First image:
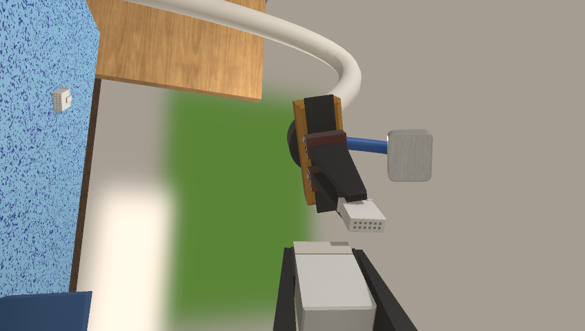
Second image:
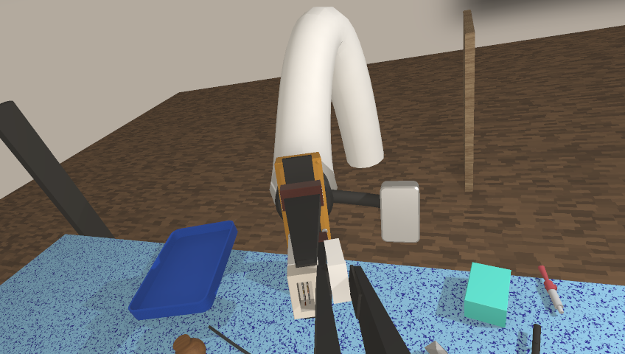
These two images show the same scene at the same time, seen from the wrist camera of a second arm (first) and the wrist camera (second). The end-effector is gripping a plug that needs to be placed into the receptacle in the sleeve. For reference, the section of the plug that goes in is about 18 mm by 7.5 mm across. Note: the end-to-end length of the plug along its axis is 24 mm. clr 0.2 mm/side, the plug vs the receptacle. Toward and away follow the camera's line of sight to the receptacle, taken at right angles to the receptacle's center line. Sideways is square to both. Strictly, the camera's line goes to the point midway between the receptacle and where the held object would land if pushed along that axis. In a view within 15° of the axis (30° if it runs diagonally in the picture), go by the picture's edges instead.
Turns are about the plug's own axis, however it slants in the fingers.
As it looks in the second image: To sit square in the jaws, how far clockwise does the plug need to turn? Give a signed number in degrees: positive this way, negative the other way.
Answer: 11.9

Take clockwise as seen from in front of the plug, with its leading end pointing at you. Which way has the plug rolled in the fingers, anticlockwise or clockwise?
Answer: clockwise

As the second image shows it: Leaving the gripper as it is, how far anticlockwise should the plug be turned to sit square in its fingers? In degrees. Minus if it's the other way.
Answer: -11.9
